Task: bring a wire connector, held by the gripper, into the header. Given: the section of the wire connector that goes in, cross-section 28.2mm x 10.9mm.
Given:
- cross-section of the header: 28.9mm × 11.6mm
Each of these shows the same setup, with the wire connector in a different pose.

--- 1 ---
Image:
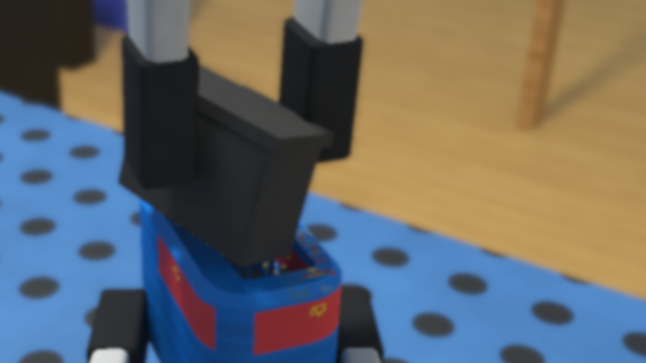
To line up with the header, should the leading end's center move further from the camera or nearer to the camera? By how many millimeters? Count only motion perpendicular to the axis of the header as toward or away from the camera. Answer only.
further, 2.2 mm
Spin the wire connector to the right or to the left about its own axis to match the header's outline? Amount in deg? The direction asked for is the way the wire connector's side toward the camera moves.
left, 23°
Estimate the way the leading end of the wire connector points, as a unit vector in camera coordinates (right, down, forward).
[-0.23, 0.91, 0.35]

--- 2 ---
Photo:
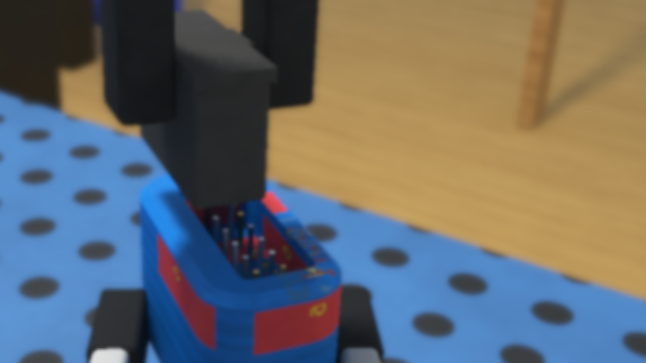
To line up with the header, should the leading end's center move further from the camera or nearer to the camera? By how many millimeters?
nearer, 2.1 mm
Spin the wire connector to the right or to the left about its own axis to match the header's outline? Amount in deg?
0°
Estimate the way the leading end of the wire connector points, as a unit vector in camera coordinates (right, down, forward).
[-0.02, 0.91, 0.42]

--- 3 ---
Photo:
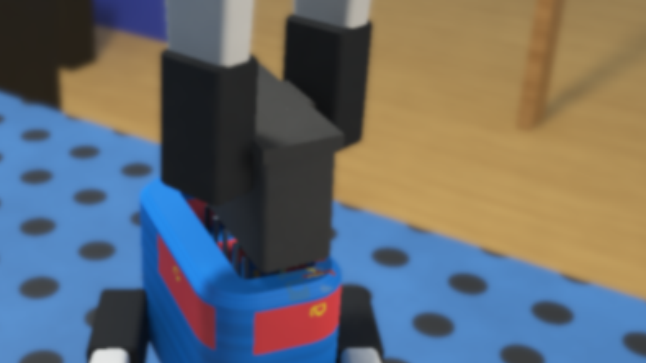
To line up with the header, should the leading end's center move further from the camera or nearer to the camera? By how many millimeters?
further, 1.5 mm
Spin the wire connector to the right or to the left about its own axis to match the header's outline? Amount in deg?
left, 2°
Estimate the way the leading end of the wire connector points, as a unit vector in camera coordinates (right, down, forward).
[0.01, 0.88, 0.48]

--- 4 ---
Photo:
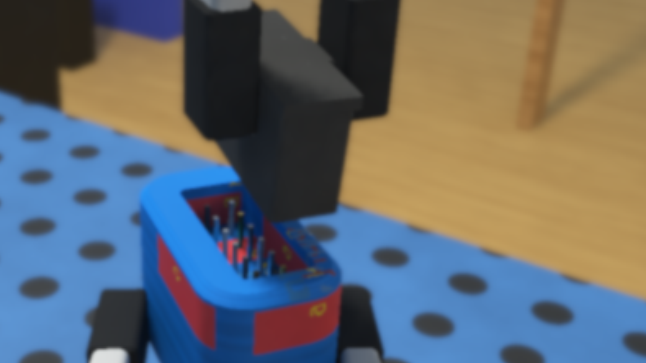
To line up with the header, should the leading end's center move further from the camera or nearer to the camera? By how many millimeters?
nearer, 5.0 mm
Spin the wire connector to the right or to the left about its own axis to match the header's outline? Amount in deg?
0°
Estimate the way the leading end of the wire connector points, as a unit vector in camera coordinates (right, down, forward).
[-0.07, 0.84, 0.53]

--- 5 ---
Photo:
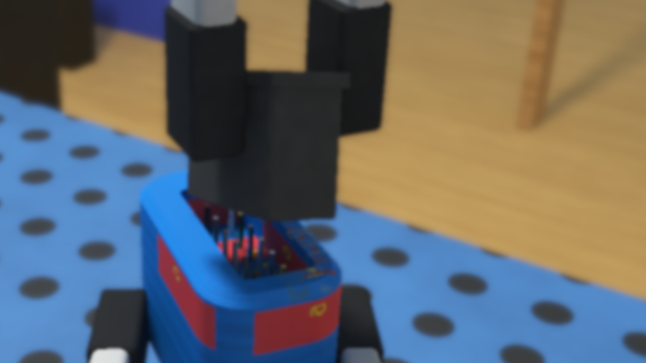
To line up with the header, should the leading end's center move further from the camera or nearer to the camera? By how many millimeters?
further, 5.0 mm
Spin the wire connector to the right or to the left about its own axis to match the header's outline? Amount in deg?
left, 3°
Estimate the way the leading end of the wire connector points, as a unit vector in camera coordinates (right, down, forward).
[-0.03, 0.99, 0.10]

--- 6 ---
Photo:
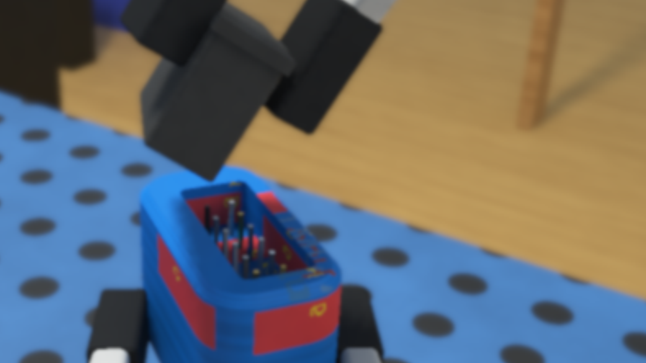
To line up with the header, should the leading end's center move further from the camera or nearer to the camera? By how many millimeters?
further, 0.2 mm
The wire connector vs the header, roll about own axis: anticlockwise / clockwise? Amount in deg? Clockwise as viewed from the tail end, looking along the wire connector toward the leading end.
clockwise, 17°
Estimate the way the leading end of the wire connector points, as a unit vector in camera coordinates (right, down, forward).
[-0.53, 0.82, 0.21]
